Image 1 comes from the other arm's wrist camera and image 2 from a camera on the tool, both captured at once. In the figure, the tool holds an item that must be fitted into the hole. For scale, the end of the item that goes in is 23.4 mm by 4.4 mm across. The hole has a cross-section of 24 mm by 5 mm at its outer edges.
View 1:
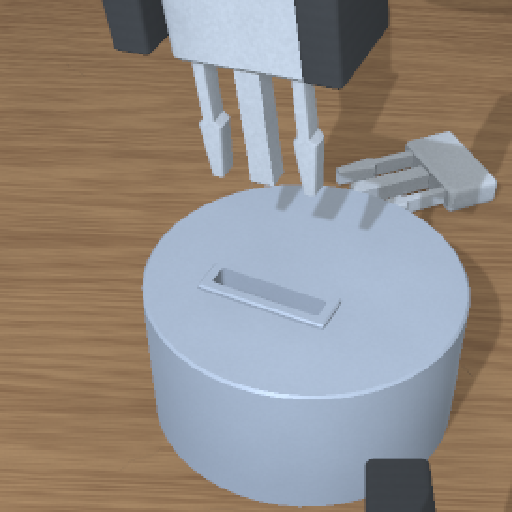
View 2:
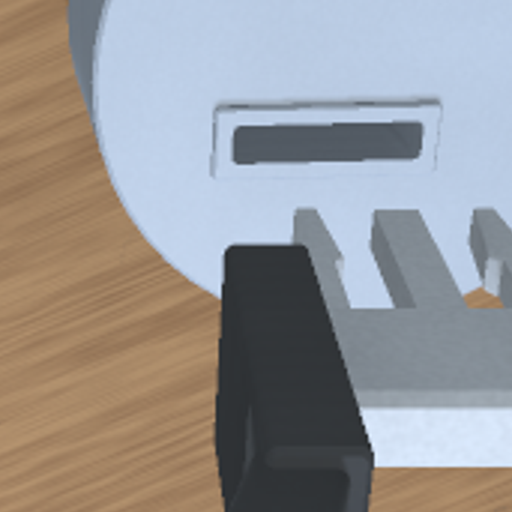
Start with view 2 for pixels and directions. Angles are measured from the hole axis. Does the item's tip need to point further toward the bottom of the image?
Yes

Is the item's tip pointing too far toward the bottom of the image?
No

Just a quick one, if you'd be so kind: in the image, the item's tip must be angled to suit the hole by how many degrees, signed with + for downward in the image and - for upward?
+3°

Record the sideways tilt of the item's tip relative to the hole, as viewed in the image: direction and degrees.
Right, 6°

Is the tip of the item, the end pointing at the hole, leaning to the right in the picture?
Yes
